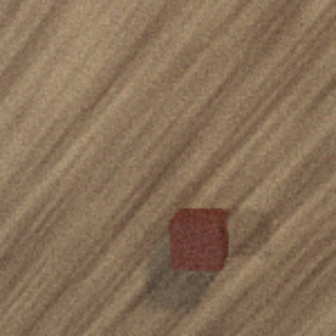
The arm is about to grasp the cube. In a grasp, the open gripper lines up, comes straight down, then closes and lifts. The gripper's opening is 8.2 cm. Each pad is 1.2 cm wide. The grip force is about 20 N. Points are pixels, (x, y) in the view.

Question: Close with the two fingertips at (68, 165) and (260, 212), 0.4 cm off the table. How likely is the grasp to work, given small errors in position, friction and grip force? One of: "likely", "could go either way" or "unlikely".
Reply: unlikely
